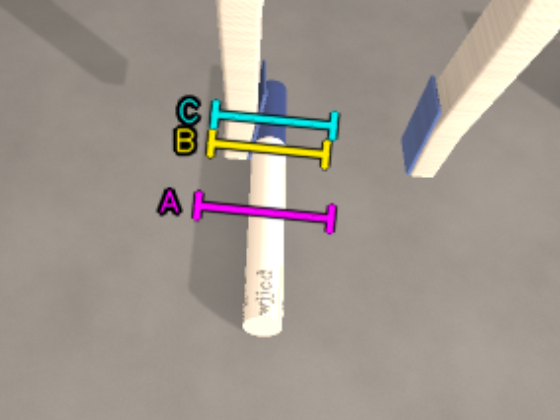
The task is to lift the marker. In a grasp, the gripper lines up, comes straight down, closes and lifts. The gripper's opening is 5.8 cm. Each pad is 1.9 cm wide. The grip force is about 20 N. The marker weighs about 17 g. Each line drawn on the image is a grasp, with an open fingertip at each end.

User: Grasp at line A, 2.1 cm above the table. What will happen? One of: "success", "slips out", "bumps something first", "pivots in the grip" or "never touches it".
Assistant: never touches it
